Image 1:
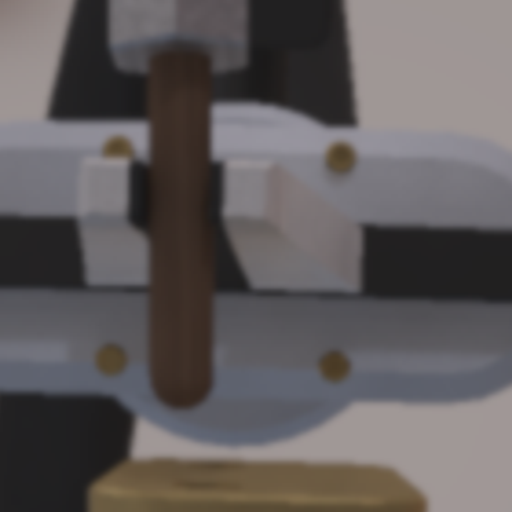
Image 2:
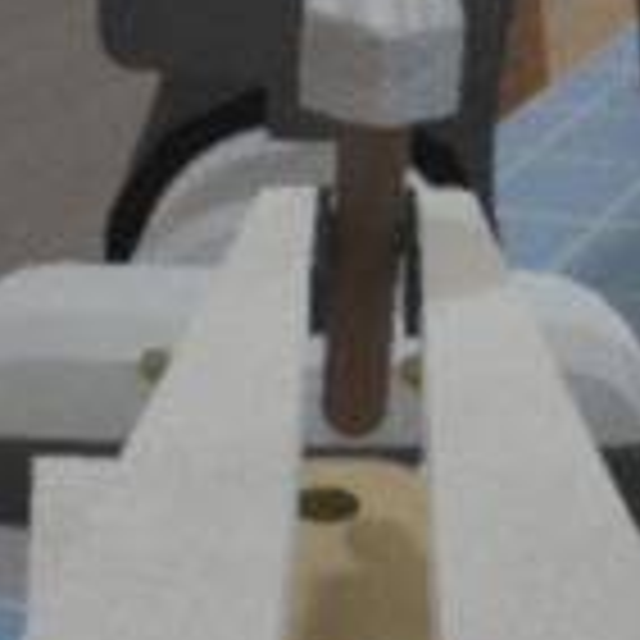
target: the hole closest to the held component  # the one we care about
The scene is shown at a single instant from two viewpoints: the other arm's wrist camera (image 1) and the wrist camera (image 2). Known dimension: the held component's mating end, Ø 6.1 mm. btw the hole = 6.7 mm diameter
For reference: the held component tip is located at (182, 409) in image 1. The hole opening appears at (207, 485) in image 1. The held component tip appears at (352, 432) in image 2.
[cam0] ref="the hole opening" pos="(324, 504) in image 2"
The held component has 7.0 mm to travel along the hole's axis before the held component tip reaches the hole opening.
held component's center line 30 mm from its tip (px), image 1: (180, 93)
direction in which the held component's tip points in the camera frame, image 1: [0.02, 1.00, -0.07]
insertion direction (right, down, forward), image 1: [-0.03, 1.00, 0.02]
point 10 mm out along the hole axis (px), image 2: (325, 409)
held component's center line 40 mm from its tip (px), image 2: (381, 20)
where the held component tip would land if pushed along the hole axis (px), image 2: (351, 498)
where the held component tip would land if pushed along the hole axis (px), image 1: (180, 485)

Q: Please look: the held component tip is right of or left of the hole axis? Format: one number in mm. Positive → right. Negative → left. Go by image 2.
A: 2

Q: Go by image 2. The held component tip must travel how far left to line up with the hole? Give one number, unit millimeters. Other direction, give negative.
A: 2

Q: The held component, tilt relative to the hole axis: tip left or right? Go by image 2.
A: left

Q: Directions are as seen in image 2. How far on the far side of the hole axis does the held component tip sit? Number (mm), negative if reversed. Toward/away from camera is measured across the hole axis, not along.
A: 1

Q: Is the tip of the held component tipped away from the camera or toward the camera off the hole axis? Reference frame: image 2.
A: away

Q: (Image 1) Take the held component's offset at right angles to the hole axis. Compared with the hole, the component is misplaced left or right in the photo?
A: Left

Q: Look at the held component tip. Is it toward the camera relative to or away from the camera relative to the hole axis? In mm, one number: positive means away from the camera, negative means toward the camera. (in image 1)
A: -1

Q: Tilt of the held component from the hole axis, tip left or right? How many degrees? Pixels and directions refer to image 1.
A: right, 2°

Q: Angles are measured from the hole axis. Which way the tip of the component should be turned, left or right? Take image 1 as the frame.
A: It should be turned to the left.
